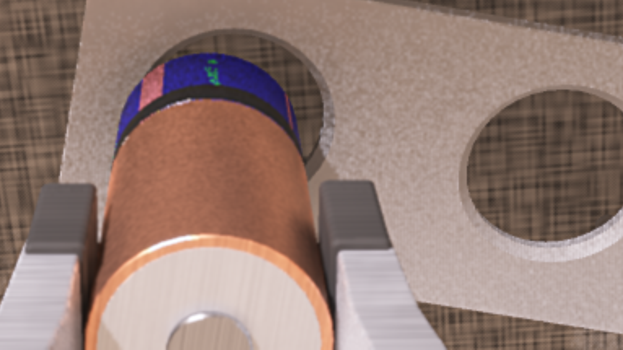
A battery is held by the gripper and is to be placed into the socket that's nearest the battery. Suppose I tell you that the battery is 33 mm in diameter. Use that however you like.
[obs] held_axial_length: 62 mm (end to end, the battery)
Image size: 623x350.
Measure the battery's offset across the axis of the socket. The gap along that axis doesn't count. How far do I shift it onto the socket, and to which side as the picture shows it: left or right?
4.7 mm to the right

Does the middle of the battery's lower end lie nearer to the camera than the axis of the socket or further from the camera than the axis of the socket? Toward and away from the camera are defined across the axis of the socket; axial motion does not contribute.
Further

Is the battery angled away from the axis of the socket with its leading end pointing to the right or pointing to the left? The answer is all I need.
Left

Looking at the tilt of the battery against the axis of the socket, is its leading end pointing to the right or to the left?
Left

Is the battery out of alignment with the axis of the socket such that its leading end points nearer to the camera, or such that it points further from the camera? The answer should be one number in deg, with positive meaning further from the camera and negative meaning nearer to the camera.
2

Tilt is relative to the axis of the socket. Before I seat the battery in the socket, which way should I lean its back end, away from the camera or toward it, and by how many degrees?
Away from the camera, by 2 degrees.
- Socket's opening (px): (233, 121)
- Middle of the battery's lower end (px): (208, 135)
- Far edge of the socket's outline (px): (230, 201)
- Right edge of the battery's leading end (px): (297, 137)
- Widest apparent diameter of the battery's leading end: 179 px
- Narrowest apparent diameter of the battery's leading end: 162 px
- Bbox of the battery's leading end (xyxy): [118, 52, 297, 215]
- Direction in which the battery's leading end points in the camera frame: [-0.02, -0.27, 0.96]
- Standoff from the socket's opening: 0.8 mm
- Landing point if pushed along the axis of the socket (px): (208, 133)
